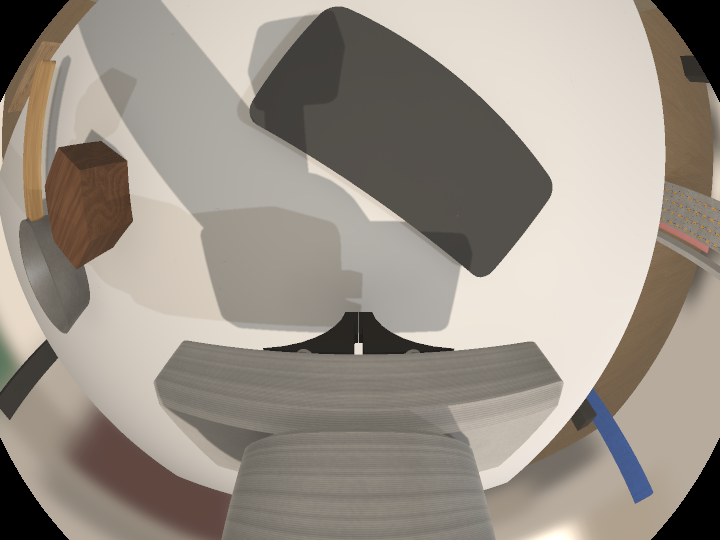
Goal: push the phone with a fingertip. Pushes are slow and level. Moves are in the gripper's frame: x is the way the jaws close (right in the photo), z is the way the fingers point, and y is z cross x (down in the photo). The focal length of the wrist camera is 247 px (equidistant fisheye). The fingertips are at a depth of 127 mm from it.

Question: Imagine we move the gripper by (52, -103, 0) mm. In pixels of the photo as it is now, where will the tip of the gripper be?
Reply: (479, 111)

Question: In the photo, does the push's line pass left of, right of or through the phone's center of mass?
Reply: Right of it

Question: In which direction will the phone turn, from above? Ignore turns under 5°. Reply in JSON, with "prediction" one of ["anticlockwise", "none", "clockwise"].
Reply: {"prediction": "anticlockwise"}

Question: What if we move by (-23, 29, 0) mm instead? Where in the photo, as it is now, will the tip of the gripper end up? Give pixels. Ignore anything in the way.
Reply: (319, 354)

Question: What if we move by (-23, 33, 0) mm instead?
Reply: (320, 359)

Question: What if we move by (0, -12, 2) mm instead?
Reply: (358, 294)

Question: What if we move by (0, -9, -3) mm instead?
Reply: (358, 304)
